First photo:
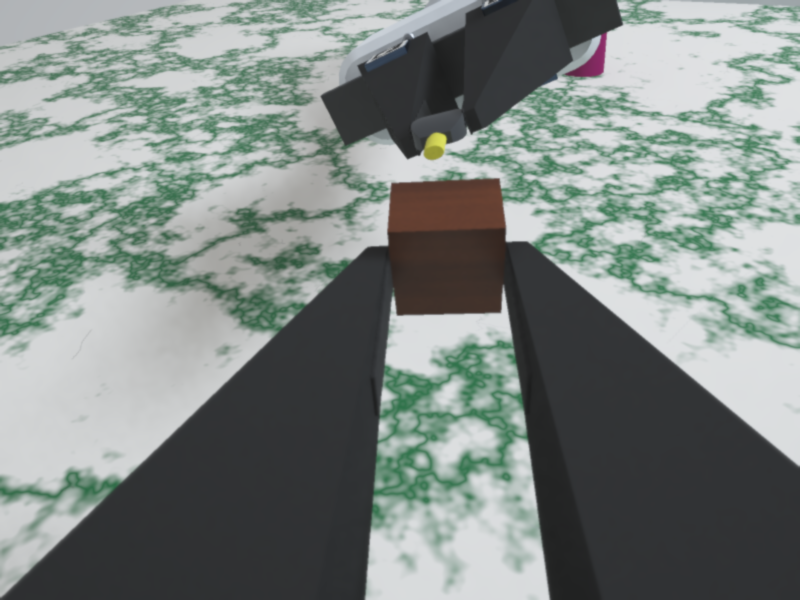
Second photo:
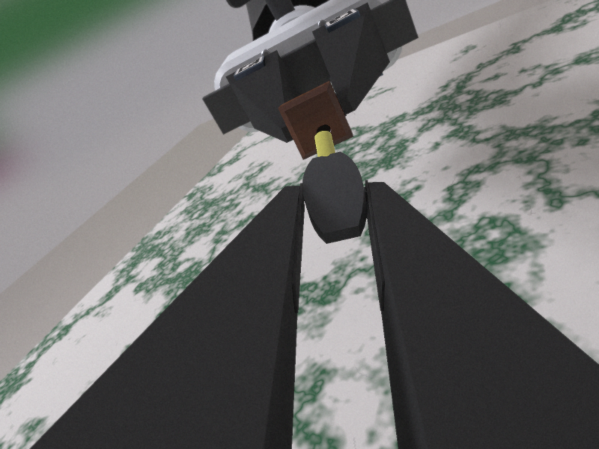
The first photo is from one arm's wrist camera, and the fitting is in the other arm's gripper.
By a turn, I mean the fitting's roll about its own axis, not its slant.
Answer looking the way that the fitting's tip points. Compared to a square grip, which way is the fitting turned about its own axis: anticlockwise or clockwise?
Anticlockwise
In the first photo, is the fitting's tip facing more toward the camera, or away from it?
Toward
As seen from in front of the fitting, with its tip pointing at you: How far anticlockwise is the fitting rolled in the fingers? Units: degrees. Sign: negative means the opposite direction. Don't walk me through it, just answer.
-10
